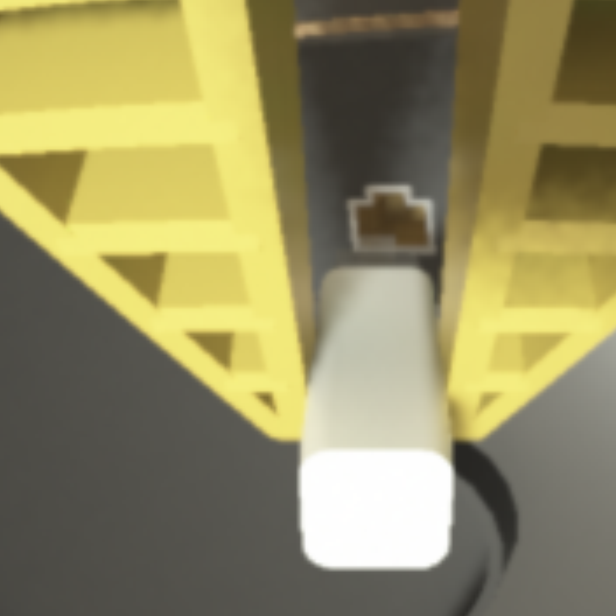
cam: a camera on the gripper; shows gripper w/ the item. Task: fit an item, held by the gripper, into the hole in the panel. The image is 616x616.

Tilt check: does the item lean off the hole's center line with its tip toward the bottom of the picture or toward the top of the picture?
Up
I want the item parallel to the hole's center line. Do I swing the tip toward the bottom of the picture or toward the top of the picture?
Down
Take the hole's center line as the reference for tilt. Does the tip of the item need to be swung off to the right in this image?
Yes.
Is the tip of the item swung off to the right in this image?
No.
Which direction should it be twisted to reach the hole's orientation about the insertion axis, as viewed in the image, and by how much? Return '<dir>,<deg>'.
counterclockwise,6
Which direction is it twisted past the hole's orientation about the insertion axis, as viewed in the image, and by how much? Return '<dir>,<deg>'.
clockwise,6
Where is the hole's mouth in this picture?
(391, 226)
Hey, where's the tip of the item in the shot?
(377, 270)
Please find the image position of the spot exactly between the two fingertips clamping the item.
(376, 403)
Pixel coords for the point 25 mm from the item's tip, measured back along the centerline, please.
(376, 353)
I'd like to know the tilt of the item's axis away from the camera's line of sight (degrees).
24
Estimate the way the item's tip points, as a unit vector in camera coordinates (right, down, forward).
[0.02, -0.53, 0.85]
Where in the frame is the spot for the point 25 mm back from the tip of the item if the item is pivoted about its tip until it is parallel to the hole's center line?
(313, 339)
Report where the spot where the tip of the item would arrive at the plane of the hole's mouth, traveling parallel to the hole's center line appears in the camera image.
(412, 232)
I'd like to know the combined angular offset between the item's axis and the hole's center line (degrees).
18
